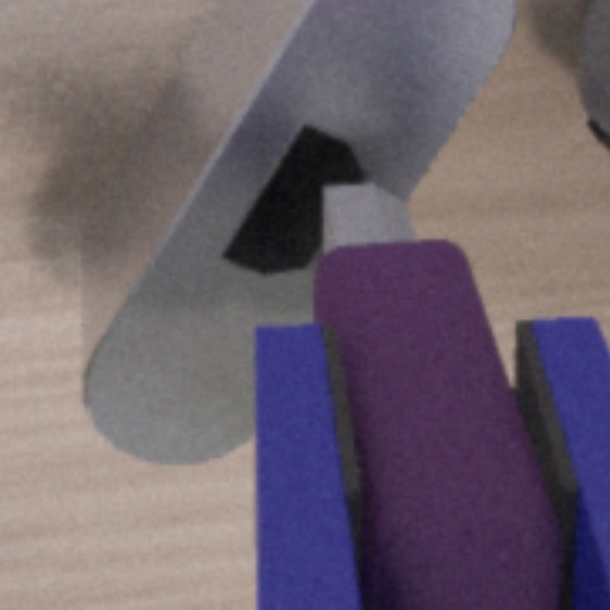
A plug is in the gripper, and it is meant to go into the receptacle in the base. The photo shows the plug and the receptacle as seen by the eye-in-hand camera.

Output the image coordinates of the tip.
(363, 255)
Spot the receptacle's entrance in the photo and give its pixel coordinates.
(298, 206)
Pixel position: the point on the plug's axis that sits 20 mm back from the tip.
(407, 422)
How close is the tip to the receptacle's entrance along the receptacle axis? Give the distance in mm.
3.6 mm
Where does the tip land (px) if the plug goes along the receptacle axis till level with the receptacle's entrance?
(357, 229)
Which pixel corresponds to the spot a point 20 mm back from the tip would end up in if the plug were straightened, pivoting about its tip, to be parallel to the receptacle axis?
(399, 419)
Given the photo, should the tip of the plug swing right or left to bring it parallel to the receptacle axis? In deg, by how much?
right, 2°
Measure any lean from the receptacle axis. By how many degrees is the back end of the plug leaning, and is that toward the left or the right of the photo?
2°, toward the right.
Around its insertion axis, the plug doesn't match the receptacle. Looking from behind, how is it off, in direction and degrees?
Counter-clockwise by 29°
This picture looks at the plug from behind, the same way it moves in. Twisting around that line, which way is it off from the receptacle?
Counterclockwise.
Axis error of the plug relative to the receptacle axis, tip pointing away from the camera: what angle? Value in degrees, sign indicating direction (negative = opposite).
-1
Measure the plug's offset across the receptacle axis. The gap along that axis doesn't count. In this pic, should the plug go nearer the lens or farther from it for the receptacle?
Nearer
